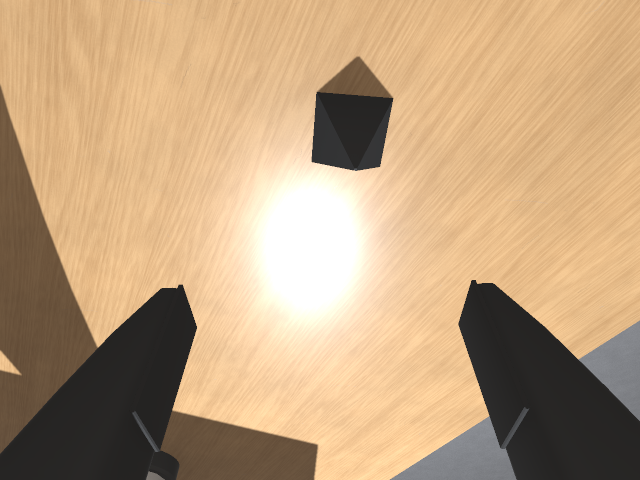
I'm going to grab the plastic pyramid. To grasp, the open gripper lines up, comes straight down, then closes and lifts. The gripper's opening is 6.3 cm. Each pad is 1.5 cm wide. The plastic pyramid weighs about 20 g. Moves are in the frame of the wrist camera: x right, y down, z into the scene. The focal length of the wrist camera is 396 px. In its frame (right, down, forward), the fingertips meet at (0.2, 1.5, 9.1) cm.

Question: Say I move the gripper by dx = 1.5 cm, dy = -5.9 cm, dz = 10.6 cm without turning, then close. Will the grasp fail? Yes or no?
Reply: No
